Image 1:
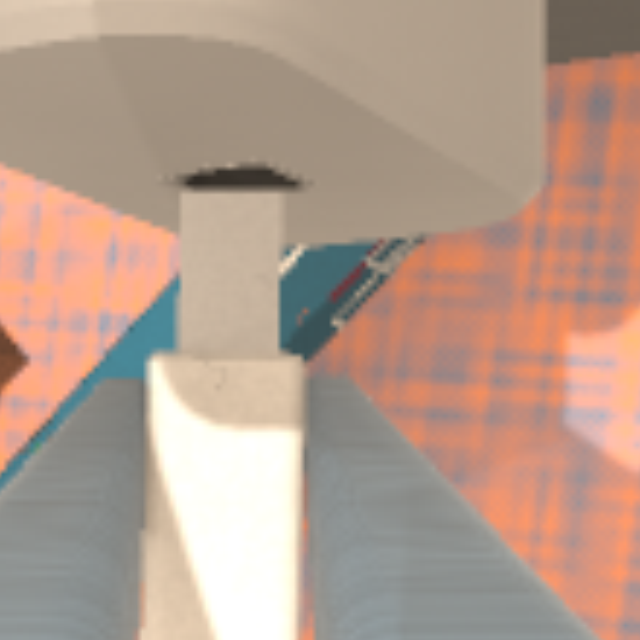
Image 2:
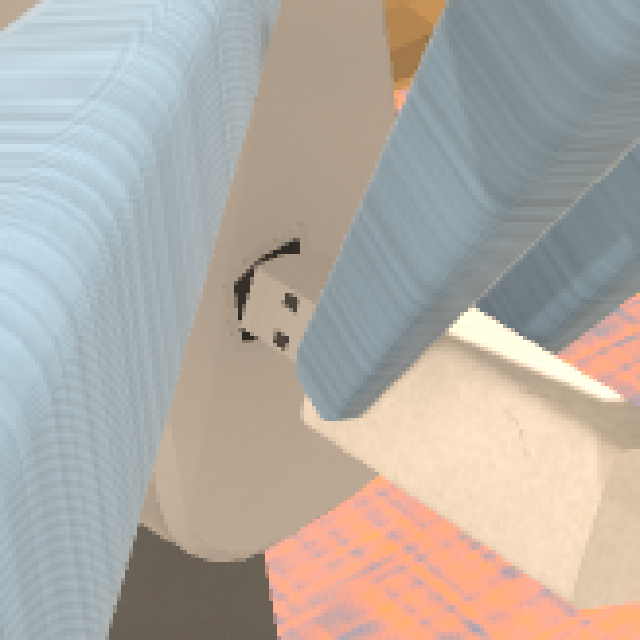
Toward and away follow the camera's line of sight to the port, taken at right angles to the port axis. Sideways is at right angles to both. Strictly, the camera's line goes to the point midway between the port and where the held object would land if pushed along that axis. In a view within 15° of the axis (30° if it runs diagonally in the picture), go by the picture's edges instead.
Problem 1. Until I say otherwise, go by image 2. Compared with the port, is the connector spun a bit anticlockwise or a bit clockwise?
clockwise
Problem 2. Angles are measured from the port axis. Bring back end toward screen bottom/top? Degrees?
Toward screen top, 3°
